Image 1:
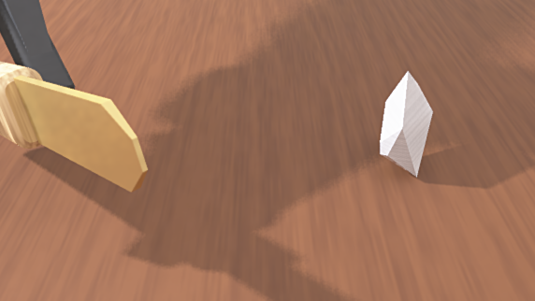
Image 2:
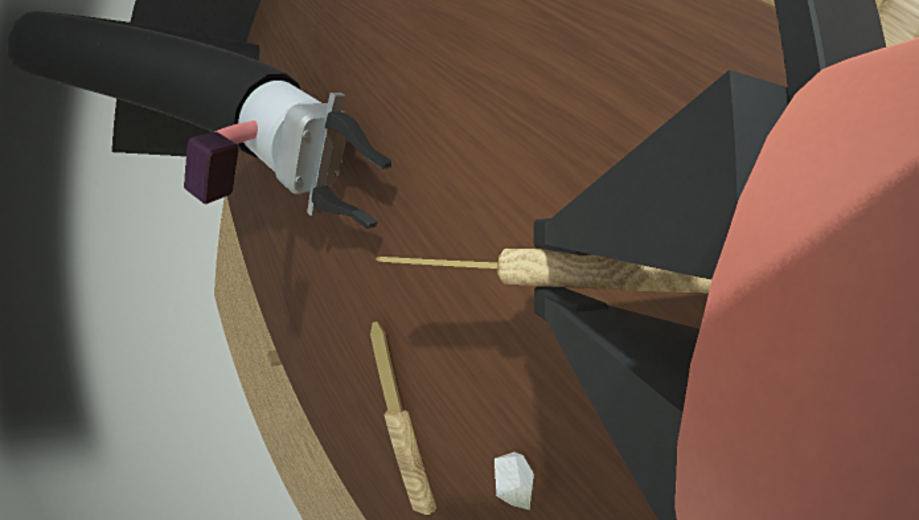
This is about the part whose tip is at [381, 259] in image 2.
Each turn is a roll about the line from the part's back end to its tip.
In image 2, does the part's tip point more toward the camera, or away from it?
away
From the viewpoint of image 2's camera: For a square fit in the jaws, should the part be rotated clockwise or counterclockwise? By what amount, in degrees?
counterclockwise, 7 degrees
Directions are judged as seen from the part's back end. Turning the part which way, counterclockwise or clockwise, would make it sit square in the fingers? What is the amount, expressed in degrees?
counterclockwise, 7 degrees
